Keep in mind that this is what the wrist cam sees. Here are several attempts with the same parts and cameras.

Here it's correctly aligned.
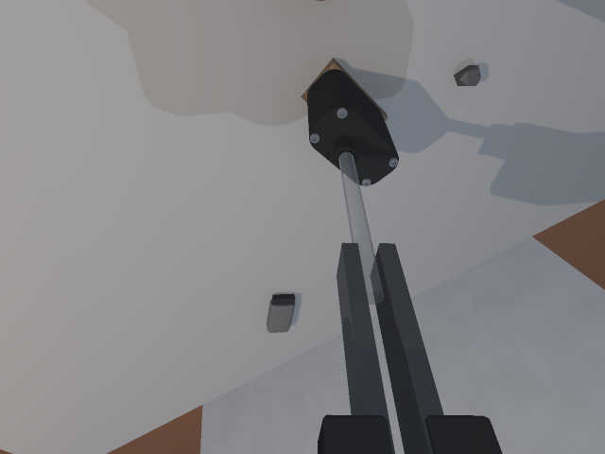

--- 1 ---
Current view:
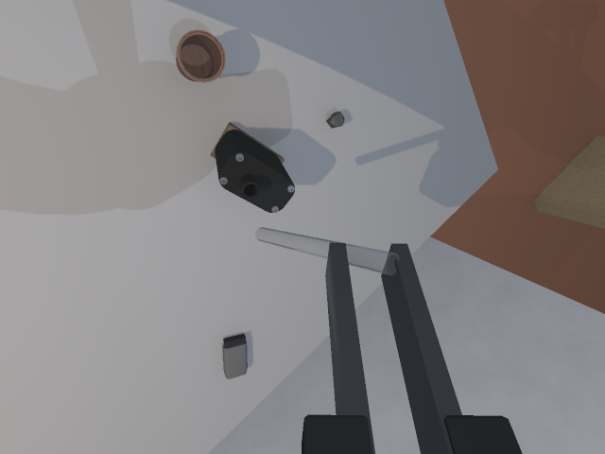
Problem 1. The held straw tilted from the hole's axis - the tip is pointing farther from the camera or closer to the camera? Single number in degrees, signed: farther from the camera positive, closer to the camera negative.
17

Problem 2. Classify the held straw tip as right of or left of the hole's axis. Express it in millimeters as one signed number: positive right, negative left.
-2

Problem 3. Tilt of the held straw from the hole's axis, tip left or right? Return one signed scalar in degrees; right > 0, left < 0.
-28

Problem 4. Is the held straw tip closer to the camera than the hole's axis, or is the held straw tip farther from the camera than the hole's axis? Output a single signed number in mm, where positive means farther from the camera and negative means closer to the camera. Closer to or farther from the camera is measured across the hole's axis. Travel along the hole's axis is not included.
1
